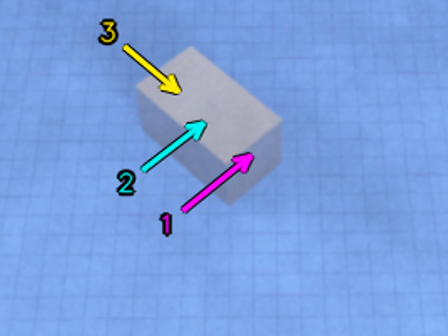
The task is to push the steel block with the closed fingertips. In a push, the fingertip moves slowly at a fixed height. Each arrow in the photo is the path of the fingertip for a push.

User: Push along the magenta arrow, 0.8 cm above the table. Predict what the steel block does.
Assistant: It slides, and turns counterclockwise by about 55° (seen from above).
